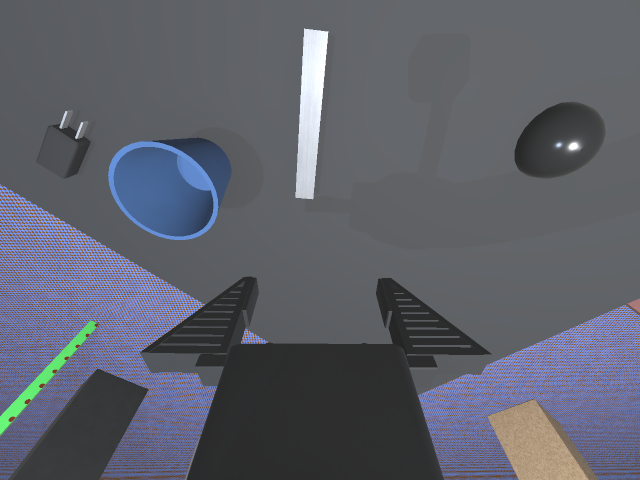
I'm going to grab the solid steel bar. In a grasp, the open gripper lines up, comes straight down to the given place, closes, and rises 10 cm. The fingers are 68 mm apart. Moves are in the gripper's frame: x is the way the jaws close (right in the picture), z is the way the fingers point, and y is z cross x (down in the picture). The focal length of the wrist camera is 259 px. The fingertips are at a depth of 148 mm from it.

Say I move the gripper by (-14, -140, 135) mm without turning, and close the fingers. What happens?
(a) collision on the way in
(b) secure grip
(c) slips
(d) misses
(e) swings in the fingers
d

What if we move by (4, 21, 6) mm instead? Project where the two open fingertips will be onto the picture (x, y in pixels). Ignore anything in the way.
(270, 304) and (377, 304)

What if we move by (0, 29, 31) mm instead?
(271, 286) and (363, 286)

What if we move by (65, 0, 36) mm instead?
(362, 250) and (460, 251)

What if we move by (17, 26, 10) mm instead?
(292, 304) and (395, 305)
